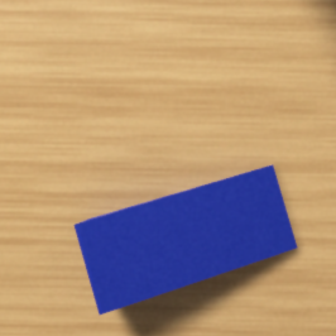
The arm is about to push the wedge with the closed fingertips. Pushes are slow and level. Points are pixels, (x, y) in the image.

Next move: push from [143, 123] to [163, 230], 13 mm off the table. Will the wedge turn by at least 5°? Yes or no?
No
